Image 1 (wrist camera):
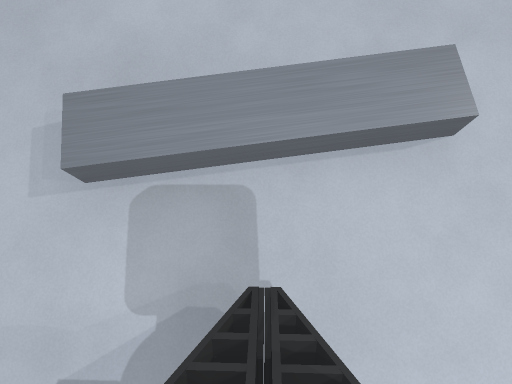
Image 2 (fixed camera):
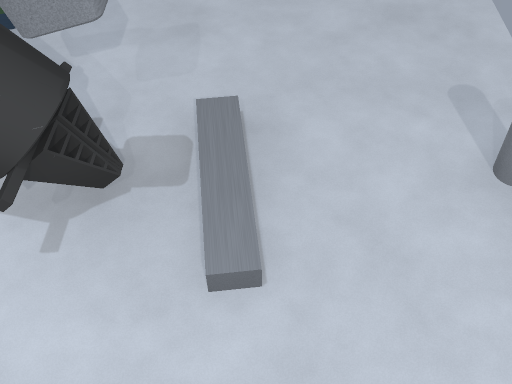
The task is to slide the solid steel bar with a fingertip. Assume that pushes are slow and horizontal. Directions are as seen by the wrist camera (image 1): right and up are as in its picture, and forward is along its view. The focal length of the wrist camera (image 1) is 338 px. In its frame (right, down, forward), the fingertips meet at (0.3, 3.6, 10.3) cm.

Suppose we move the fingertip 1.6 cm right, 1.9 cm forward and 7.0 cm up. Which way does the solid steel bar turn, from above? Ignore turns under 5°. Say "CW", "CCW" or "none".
CCW

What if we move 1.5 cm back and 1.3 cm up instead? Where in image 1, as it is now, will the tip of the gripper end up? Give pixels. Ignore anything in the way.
(266, 276)

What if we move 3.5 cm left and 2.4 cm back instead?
(117, 344)

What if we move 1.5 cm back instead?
(267, 327)
